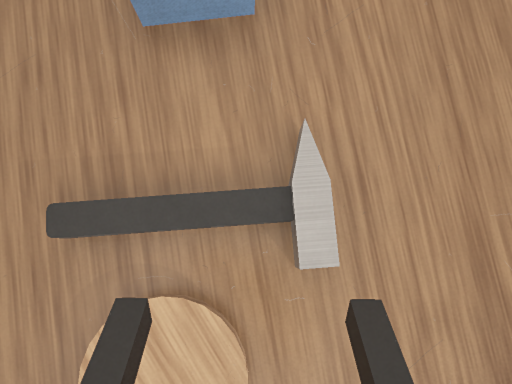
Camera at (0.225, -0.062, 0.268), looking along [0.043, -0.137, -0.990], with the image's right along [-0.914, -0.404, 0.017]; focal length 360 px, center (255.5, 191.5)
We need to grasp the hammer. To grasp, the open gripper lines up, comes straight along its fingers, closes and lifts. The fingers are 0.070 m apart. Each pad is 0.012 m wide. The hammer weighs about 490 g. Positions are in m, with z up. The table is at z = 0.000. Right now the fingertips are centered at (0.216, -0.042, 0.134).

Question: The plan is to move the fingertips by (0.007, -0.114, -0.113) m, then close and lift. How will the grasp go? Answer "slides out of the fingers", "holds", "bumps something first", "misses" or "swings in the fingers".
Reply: swings in the fingers

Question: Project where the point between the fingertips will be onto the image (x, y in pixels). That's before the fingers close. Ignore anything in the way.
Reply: (305, 124)

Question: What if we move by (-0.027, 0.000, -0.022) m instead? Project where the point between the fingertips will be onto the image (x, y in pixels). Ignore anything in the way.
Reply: (309, 324)

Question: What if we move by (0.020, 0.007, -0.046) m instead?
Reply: (206, 287)

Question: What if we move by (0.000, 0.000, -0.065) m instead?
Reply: (249, 285)

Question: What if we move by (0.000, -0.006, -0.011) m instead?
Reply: (255, 287)
